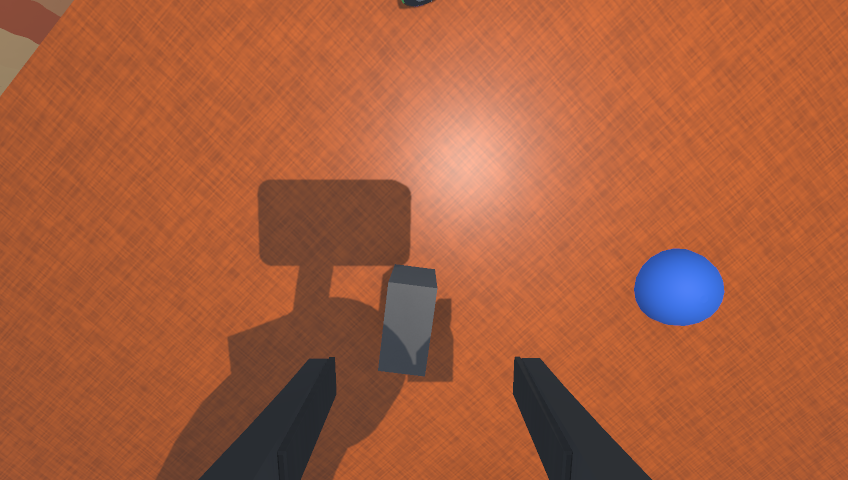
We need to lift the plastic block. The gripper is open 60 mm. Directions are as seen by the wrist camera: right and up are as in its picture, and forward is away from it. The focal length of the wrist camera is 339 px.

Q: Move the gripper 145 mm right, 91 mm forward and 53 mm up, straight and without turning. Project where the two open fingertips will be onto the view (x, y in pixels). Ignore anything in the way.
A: (613, 228) and (712, 227)

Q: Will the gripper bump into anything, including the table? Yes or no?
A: No
